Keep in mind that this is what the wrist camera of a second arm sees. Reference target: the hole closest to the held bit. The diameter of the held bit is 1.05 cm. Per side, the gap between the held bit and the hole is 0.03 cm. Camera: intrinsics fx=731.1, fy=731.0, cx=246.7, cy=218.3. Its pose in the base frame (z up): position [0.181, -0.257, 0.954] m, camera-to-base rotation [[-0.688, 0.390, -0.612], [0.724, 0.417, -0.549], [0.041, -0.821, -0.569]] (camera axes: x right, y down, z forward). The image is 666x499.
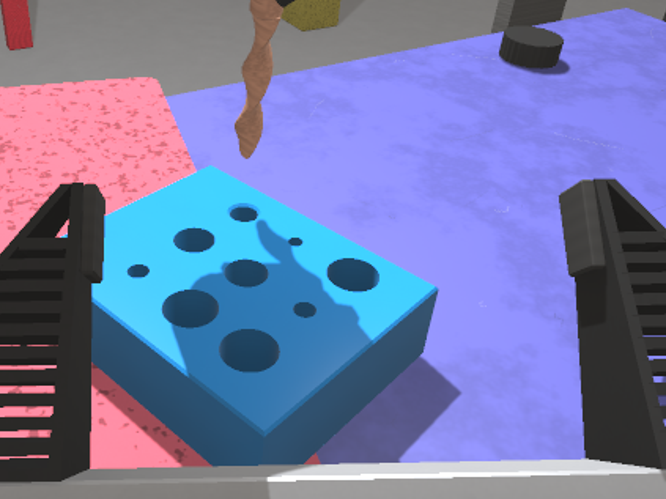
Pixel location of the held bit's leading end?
(245, 148)
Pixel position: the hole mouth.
(244, 212)
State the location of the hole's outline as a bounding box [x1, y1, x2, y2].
[230, 204, 258, 220]
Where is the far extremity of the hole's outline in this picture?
(244, 204)
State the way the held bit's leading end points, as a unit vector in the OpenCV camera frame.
[-0.11, 0.63, 0.77]
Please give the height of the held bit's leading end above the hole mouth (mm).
26.0 mm
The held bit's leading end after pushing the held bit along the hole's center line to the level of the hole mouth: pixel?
(242, 206)
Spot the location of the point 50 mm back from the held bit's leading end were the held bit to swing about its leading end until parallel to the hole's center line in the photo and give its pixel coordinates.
(251, 18)
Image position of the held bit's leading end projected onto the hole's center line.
(246, 154)
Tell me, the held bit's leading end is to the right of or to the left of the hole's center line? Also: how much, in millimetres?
Left, 0.6 mm
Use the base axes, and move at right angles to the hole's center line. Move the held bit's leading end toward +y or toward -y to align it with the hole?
+y
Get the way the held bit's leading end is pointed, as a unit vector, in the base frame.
[-0.15, -0.24, -0.96]
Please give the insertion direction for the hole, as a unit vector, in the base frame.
[0.00, 0.00, -1.00]
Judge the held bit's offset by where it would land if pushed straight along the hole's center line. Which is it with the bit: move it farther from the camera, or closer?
Move it closer to the camera, 4.1 mm.
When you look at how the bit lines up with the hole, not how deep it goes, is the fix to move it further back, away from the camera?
No
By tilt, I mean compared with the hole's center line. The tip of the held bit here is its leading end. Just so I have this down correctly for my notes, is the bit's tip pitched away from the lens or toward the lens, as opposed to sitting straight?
Away
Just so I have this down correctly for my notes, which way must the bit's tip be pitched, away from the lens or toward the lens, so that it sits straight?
Toward
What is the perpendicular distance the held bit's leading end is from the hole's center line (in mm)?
4.1 mm
